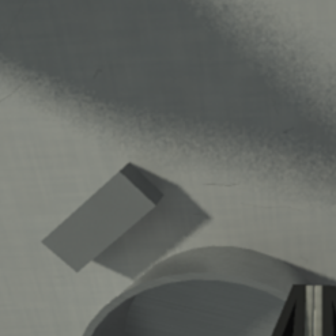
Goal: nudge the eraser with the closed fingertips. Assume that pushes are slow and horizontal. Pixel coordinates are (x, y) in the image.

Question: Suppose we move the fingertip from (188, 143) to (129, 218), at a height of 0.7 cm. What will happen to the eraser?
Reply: It slides, and turns clockwise by about 20° (seen from above).
